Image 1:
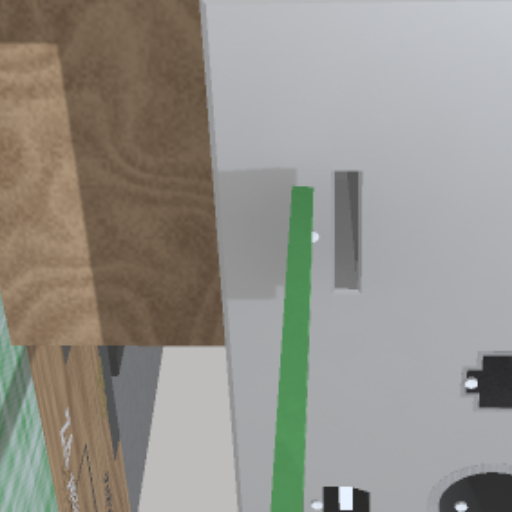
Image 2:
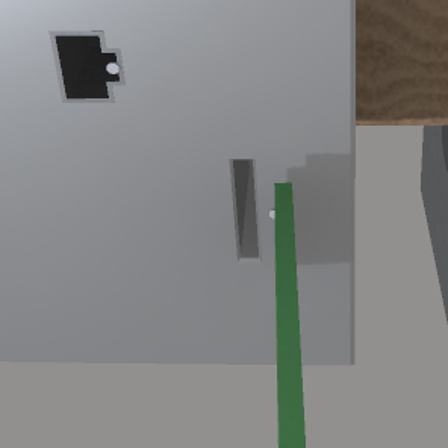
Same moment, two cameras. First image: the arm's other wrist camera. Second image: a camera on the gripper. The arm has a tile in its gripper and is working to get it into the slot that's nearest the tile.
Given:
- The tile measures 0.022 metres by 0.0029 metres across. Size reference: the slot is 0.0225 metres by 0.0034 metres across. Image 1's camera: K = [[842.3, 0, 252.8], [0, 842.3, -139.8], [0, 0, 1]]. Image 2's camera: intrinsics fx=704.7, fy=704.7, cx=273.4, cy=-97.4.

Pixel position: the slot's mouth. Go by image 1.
[346, 234]

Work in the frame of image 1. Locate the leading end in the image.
[301, 245]

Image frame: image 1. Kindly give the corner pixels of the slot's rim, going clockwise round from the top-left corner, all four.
[334, 173], [358, 173], [357, 291], [335, 291]

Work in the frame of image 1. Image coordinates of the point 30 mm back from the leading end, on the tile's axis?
[290, 470]

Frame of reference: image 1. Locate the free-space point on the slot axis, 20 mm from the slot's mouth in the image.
[356, 363]

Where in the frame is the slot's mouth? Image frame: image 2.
[246, 212]

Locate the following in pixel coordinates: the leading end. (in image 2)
[283, 233]

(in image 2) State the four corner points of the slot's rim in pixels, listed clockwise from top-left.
[232, 161], [252, 161], [259, 260], [240, 260]

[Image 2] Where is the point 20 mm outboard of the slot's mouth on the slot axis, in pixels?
[235, 319]

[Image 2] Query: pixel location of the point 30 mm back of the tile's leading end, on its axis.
[289, 416]

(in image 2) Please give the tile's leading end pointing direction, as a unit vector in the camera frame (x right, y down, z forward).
[-0.01, -0.36, 0.93]

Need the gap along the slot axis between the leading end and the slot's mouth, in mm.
3.2 mm

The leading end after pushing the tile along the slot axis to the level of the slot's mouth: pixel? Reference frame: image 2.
[283, 218]

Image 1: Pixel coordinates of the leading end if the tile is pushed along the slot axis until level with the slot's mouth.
[301, 227]

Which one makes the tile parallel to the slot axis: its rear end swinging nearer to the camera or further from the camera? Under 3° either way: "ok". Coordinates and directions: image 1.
ok

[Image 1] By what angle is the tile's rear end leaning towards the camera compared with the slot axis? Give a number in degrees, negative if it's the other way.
-1.2

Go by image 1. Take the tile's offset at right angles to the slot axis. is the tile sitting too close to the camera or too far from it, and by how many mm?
too close to the camera, 1.6 mm

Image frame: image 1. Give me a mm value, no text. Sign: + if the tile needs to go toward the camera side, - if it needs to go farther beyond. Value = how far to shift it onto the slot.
-1.6

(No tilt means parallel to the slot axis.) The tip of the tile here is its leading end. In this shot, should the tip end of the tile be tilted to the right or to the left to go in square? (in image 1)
It should be tilted to the left.

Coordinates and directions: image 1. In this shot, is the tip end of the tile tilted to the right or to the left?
It's tilted to the right.

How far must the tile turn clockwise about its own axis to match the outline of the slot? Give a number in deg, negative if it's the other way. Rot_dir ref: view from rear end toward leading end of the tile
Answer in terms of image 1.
-1.9

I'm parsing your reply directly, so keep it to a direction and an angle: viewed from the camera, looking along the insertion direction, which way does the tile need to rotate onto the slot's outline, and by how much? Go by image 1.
counterclockwise 1.9°
